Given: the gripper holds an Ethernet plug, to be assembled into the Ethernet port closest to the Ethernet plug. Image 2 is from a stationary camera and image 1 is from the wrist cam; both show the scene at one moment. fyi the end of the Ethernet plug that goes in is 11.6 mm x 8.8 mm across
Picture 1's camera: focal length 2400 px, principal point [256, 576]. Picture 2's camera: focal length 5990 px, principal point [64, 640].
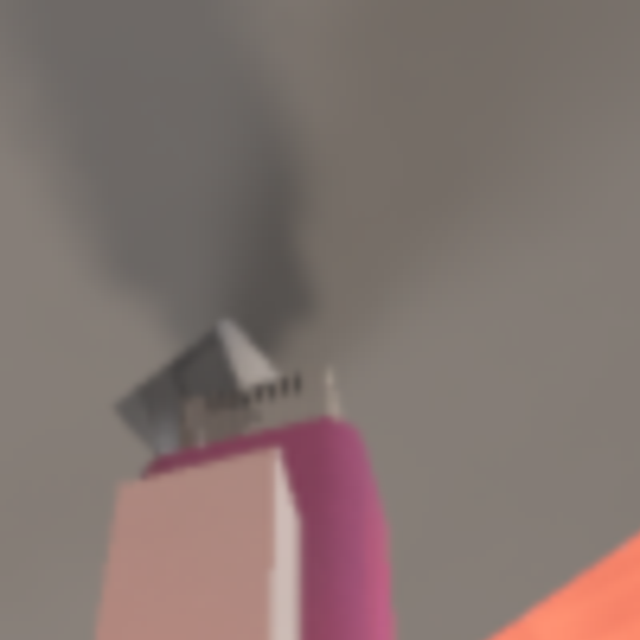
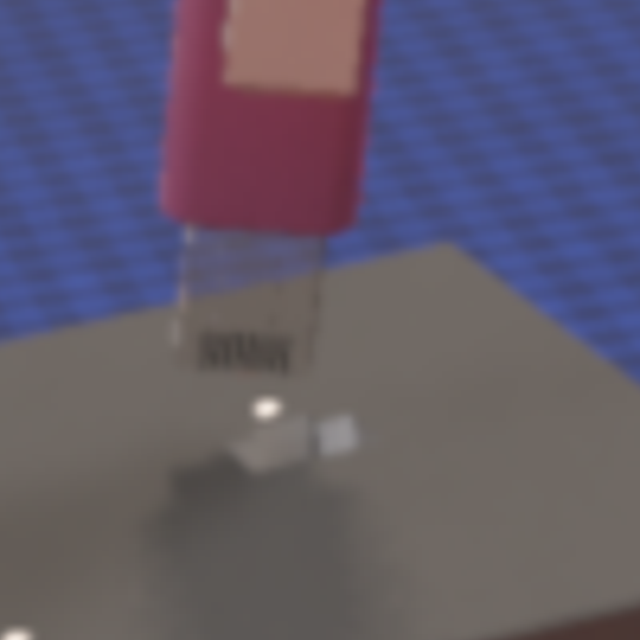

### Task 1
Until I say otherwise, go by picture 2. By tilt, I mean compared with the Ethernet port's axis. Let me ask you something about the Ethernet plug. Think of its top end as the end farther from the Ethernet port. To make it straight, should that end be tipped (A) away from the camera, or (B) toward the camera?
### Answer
A
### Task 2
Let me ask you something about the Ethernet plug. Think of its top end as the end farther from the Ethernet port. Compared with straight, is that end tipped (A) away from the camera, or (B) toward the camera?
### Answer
B
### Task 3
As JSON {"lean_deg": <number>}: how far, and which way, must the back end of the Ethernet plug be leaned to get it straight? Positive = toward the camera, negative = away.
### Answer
{"lean_deg": -8.6}
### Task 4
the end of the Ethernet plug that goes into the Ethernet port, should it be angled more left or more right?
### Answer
right
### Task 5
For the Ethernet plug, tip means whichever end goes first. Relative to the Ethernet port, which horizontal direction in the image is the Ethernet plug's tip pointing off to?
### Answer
Left
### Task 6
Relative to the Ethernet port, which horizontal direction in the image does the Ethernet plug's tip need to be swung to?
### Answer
Right
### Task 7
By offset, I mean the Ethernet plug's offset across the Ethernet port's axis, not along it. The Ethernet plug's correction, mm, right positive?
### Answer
4.5 mm
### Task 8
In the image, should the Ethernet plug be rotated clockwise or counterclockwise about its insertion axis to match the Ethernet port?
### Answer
counterclockwise
